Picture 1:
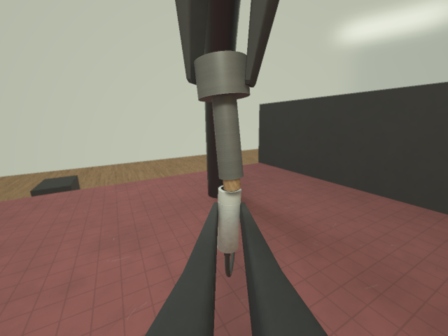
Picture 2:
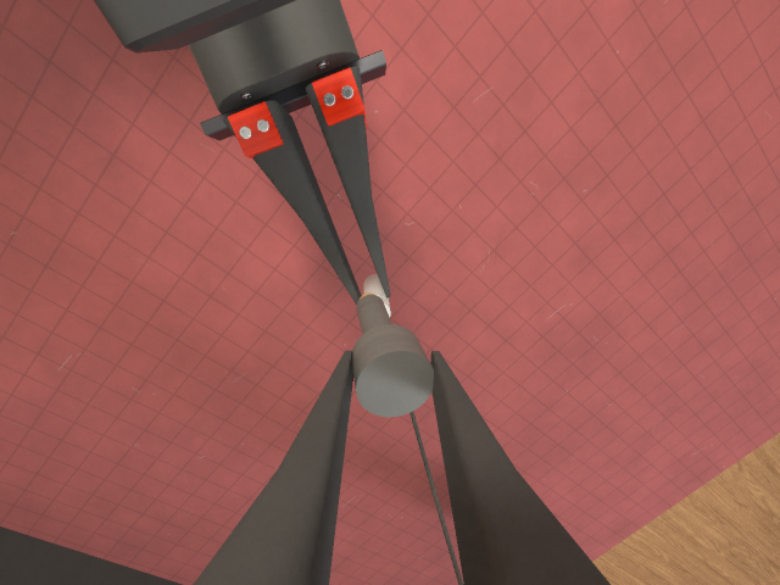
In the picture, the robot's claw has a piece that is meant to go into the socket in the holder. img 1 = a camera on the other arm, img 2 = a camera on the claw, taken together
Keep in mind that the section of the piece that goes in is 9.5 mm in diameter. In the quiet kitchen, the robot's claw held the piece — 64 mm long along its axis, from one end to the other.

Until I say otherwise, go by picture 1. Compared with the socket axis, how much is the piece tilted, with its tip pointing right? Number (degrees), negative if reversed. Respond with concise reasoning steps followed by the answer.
Tip at [232, 188]
50 mm back along its center line: [223, 92]
If it were straight, that would be at [236, 91]
The difference has a component of 13.0 px left
At about 2.03 px/mm, that's 13.0 / 2.03 = 6.4 mm
Its rear end leans asin(6.4 / 50) = 7° that way, so its tip points right
Answer: 7
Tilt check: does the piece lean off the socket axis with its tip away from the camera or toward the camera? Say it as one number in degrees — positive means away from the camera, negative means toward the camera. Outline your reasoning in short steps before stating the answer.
If it were straight, the piece would be seen about 70° from end-on
It's seen about 73° from end-on
Its rear end leans 73 - 70 = 3° away from the camera, so its tip points toward the camera
Answer: -3
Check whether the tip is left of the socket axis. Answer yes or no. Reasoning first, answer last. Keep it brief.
Tip at [232, 188], socket at [229, 188]
Gap along the axis ≈ 3.5 mm
Pushed straight in, it lands at [232, 194]
Its miss has a component of 2.5 px right
Scale that way ≈ 1.74 px/mm
Offset = 2.5 / 1.74 = 1.4 mm
Answer: no
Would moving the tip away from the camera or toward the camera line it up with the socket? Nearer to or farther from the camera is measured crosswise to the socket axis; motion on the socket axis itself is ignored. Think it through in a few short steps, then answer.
Picture 1: tip at [232, 188], socket at [229, 188]
Picture 2: tip at [368, 301], socket at [377, 314]
Let g be the gap along the axis, d the offset away from picture 1's camera, and s the offset to the right in picture 1
s ≈ 1.4 mm
In picture 1 it looks -0.1 mm out along the axis: 0.94 g + 0.34 d = -0.1
In picture 2 it looks -6.6 mm out along the axis: 0.46 g + 0.86 d + 0.22 s = -6.6
Solving: g = 3.5 mm, d = -9.9 mm
Answer: away
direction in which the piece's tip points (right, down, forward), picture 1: [0.09, 0.98, 0.20]
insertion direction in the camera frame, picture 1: [-0.03, 0.97, 0.24]
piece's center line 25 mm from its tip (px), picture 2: [376, 326]
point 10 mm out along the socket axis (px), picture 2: [377, 324]
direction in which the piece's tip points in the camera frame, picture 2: [-0.19, -0.39, 0.90]
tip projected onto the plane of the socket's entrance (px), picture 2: [368, 298]
